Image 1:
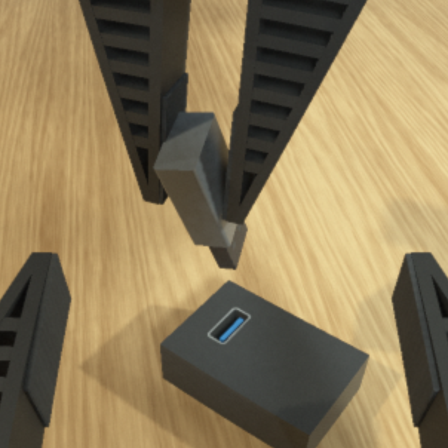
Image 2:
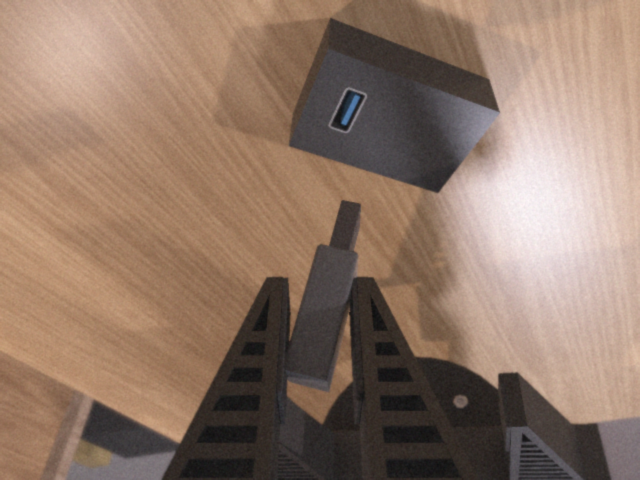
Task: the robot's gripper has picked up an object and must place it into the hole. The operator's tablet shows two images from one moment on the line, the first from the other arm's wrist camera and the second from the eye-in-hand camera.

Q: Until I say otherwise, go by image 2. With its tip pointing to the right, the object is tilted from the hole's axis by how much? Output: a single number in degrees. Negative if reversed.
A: 13
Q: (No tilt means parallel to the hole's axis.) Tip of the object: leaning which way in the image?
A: Right
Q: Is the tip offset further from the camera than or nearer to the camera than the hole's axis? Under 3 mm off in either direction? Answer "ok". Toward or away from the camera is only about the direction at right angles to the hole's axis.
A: Further
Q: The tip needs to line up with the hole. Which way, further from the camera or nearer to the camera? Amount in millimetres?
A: Nearer, 4.3 mm
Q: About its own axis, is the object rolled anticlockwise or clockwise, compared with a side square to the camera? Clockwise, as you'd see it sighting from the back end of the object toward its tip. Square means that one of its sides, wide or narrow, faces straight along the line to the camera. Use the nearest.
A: Anticlockwise
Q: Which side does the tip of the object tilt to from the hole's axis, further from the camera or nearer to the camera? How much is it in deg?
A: Nearer, 16°
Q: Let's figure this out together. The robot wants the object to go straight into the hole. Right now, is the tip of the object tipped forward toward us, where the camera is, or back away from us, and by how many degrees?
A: Forward toward us, 16 degrees.
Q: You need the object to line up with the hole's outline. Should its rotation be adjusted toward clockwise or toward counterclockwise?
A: It should be adjusted toward clockwise.
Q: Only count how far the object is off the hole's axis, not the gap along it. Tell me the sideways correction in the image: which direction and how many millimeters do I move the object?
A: Left, 1.2 mm
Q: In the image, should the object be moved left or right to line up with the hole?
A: Left
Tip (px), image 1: (233, 248)
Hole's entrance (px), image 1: (229, 325)
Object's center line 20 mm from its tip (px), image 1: (210, 198)
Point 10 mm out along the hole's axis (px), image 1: (230, 301)
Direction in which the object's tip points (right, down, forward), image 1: [0.25, 0.60, 0.76]
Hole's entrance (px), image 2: (347, 111)
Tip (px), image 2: (351, 213)
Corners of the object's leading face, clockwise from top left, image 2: (341, 199), (361, 203), (360, 227), (341, 223)
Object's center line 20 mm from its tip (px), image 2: (329, 294)
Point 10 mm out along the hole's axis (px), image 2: (346, 134)
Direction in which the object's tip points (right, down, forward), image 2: [0.25, -0.88, 0.39]
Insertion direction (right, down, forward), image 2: [0.04, -0.76, 0.65]
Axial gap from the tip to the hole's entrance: 33.8 mm
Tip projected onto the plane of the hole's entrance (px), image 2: (351, 124)
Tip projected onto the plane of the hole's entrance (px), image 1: (229, 337)
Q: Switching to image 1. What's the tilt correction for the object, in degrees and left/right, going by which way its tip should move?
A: 16° left
